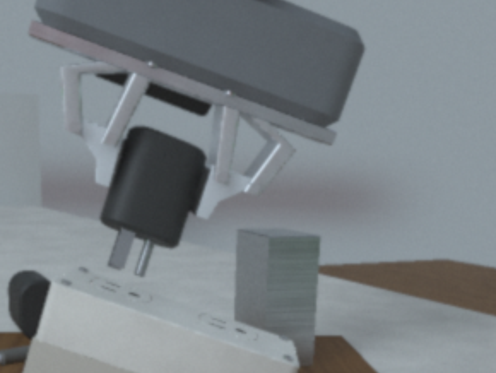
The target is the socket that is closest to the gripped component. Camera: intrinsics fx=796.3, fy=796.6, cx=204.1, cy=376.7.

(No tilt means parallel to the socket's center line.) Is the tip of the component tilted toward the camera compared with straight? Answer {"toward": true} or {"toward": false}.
{"toward": true}
